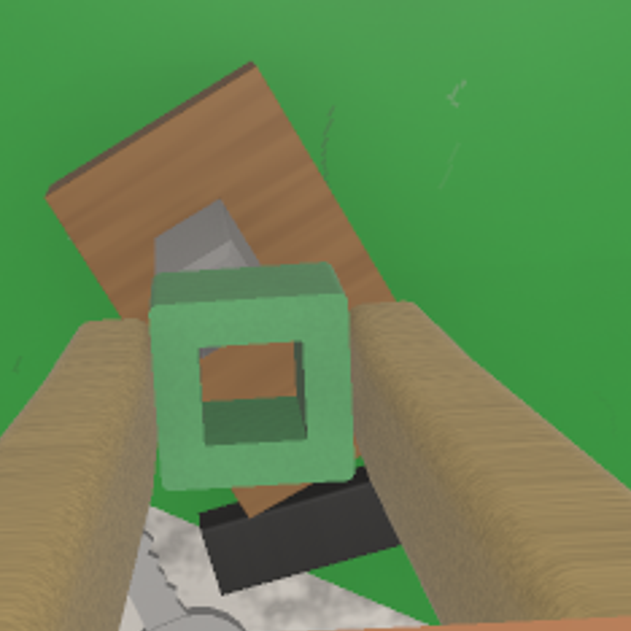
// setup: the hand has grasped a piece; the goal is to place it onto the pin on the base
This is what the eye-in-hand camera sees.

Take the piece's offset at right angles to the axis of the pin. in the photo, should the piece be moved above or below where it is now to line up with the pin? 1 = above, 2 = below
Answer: 1
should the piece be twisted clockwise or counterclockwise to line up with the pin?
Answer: counterclockwise
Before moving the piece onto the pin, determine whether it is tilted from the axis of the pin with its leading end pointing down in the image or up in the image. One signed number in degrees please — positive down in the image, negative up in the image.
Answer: -1
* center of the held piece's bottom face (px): [246, 353]
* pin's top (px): [216, 302]
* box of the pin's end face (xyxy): [170, 257, 262, 347]
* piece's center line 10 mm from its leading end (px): [250, 376]
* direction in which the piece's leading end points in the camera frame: [0.04, -0.25, 0.97]
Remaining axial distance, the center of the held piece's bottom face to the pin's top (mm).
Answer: Hard to tell when looking along the axis: about 0 to 11 mm. A look from the side would help.
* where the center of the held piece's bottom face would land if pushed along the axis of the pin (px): [246, 352]
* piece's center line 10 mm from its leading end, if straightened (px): [251, 375]
